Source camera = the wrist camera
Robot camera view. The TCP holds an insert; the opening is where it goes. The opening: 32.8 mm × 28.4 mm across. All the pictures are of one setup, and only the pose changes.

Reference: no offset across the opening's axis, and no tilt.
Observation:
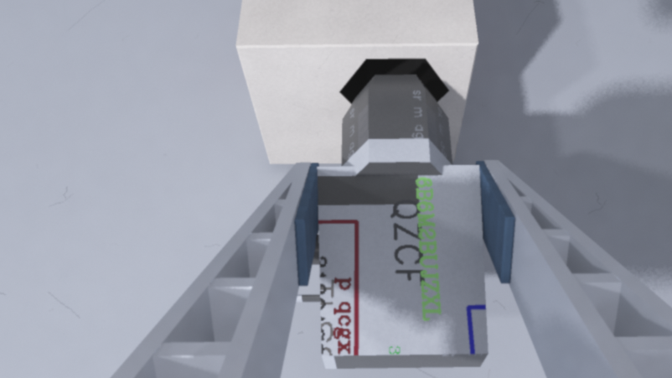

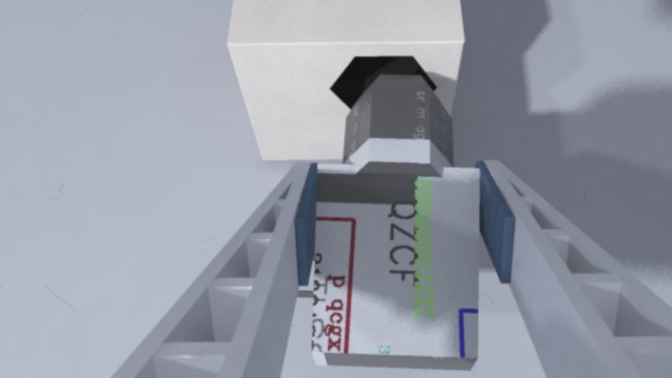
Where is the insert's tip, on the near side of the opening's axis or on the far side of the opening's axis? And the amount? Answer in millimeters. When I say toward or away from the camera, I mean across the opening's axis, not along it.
near side, 2.1 mm
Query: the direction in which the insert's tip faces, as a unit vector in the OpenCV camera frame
[0.04, -0.87, 0.50]

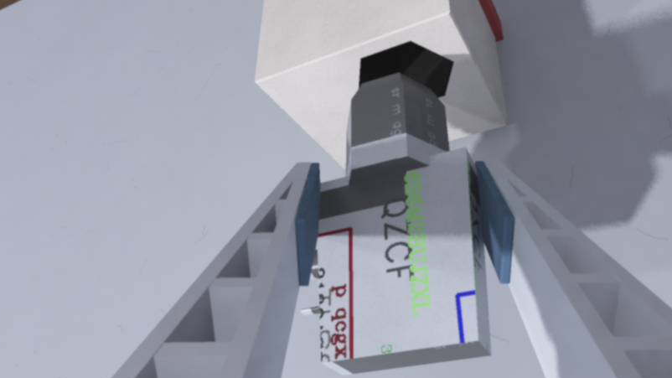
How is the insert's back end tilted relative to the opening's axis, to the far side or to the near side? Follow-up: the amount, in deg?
near side, 2°
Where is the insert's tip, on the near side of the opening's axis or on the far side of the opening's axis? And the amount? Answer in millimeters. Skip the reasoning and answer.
near side, 4.9 mm
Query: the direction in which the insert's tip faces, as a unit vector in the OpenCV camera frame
[-0.02, -0.85, 0.53]

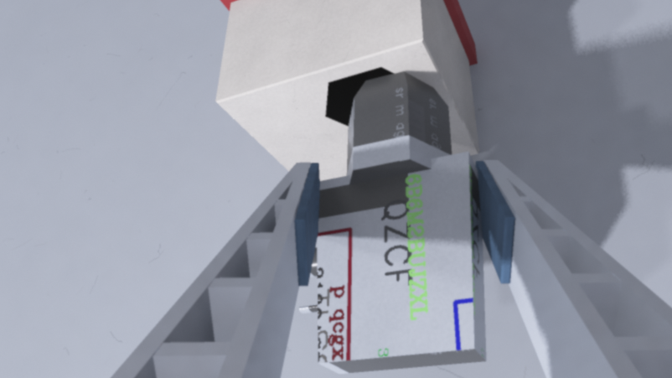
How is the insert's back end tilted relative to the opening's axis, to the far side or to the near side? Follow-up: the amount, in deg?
far side, 1°
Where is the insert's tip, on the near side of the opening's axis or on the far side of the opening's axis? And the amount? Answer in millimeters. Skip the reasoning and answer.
near side, 3.5 mm
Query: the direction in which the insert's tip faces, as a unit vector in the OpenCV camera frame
[0.00, -0.87, 0.49]

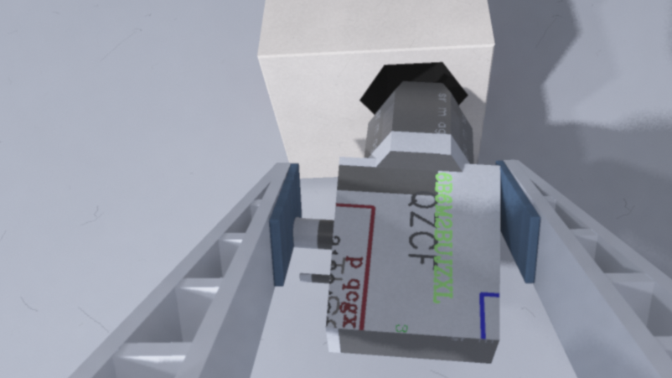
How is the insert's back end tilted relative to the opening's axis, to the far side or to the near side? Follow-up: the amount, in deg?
near side, 6°
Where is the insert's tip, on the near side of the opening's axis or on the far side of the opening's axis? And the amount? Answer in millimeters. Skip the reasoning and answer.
far side, 2.8 mm
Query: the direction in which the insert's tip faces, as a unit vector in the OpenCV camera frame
[0.08, -0.76, 0.64]
